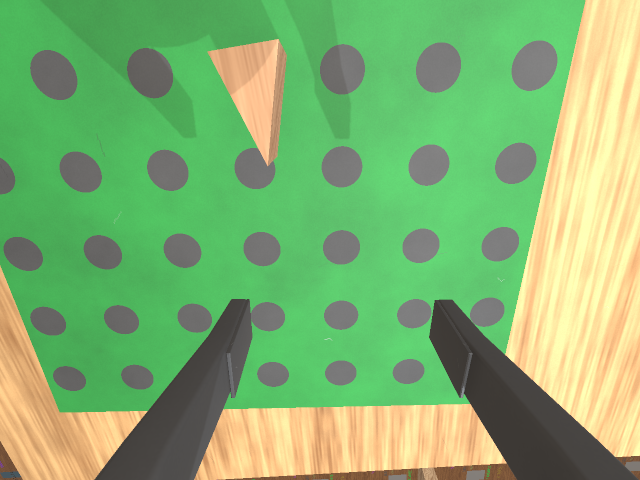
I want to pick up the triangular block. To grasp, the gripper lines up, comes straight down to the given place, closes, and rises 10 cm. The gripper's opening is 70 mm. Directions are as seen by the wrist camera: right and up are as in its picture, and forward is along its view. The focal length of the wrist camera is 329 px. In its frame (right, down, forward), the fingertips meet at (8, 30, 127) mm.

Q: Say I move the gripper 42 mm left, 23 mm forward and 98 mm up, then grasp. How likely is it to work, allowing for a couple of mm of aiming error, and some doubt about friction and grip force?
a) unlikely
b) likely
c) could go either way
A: a

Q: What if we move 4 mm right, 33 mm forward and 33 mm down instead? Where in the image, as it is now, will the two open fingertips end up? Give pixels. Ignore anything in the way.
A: (274, 369) and (416, 369)

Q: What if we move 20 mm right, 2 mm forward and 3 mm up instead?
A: (302, 310) and (479, 310)

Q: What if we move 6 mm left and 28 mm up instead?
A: (235, 246) and (416, 247)

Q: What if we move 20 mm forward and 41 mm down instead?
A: (260, 399) and (416, 399)

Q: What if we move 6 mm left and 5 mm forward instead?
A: (237, 315) and (411, 316)

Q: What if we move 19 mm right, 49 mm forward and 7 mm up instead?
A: (305, 283) and (435, 283)
